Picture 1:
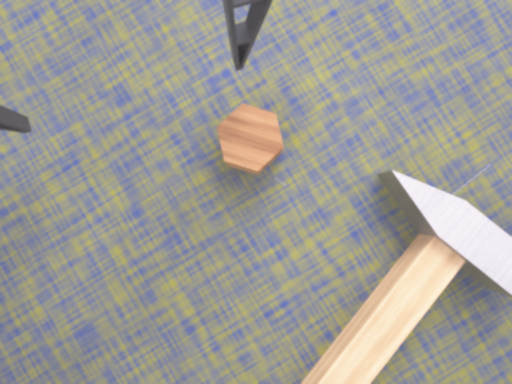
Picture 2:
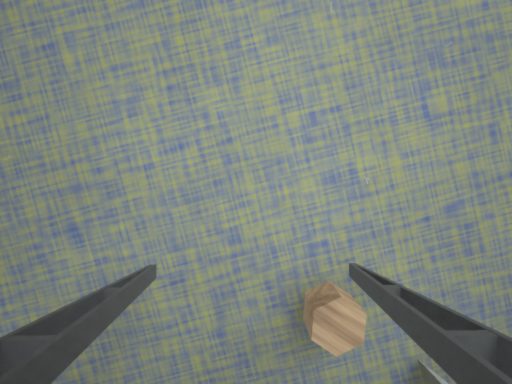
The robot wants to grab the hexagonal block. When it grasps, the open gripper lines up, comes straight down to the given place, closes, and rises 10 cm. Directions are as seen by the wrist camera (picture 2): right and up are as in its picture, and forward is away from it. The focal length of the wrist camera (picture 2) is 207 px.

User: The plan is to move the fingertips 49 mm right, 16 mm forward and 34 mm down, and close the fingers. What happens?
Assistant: It's held firmly, and lifts cleanly.

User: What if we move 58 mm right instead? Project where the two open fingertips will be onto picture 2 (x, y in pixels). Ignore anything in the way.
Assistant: [261, 271] and [453, 269]

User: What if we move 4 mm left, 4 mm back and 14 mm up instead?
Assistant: [144, 247] and [345, 245]

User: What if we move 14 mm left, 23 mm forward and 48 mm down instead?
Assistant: [152, 329] and [312, 328]

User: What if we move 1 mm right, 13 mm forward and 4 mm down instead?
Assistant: [167, 269] and [340, 267]
